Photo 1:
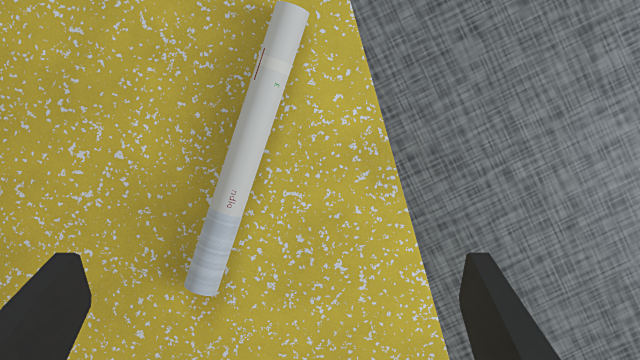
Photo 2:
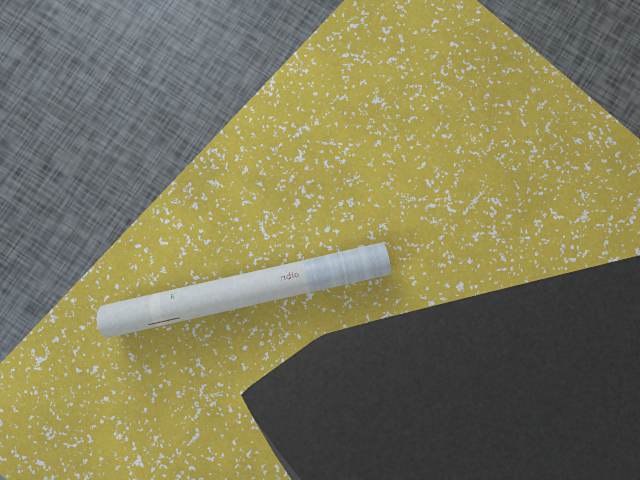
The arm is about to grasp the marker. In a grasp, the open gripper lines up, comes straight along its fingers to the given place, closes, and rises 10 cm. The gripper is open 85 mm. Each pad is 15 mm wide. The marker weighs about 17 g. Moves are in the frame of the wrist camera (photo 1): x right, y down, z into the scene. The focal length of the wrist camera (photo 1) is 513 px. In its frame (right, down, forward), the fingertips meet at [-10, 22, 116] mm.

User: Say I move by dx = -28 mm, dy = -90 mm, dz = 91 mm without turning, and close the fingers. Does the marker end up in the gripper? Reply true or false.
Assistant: false
